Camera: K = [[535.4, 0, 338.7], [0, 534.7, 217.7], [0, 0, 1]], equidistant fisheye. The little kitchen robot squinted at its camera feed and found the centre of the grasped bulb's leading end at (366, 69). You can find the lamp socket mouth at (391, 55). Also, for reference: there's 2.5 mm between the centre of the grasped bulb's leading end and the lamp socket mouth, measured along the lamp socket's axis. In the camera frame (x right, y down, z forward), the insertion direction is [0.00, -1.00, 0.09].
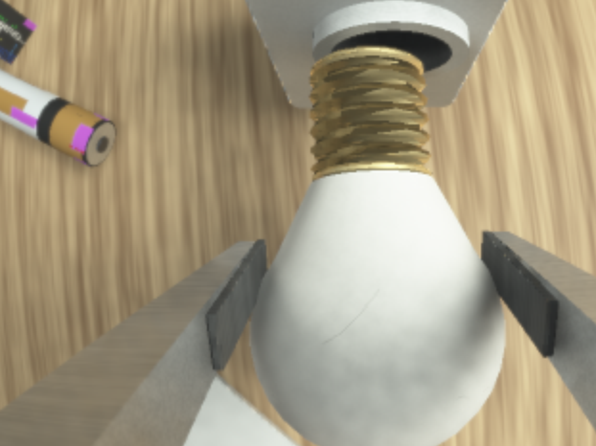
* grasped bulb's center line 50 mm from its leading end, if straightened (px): (368, 298)
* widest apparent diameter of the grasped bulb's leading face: 106 px
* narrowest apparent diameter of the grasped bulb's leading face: 41 px
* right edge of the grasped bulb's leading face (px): (419, 66)
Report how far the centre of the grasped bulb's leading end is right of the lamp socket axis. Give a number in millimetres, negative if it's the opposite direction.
-6
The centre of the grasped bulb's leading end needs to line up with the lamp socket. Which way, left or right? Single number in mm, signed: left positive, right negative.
-6
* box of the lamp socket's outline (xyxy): [330, 30, 452, 76]
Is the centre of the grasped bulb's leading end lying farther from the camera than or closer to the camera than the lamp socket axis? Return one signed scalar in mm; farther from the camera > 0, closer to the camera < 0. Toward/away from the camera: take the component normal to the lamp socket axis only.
2
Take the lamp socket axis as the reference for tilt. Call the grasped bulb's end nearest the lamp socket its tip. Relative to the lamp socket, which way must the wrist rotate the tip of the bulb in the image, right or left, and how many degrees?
Right, 2 degrees
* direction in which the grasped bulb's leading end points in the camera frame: [-0.03, -0.99, 0.12]
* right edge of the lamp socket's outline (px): (451, 55)
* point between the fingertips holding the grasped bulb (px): (374, 255)
